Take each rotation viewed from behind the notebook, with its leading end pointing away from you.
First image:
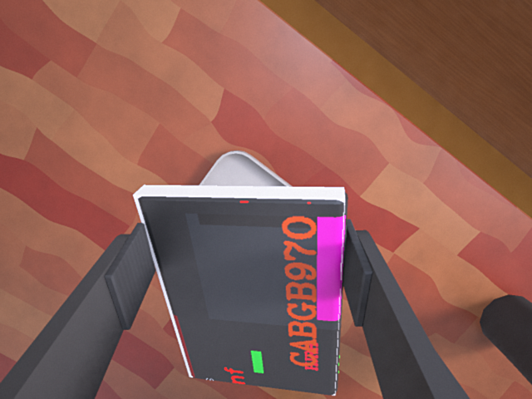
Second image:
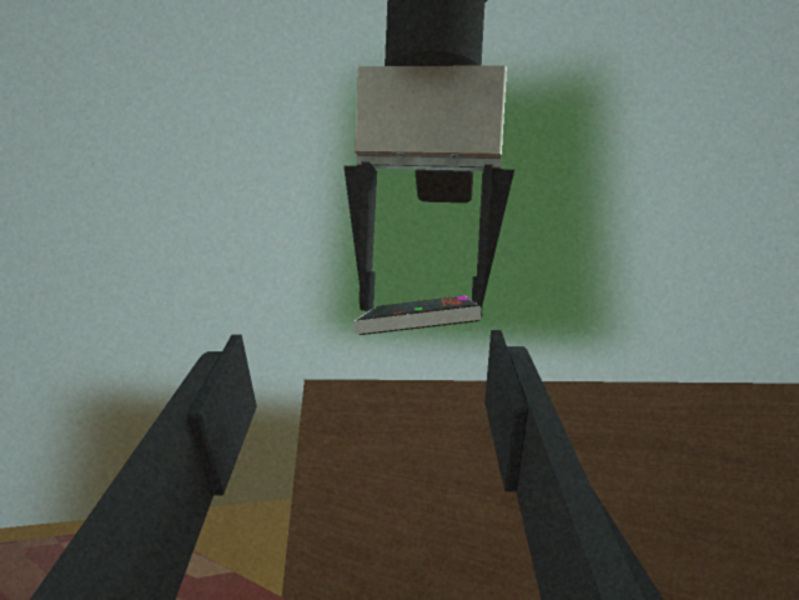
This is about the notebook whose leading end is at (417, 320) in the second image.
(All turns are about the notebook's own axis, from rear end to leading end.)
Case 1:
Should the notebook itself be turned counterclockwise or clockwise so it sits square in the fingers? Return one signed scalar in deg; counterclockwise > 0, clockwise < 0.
10
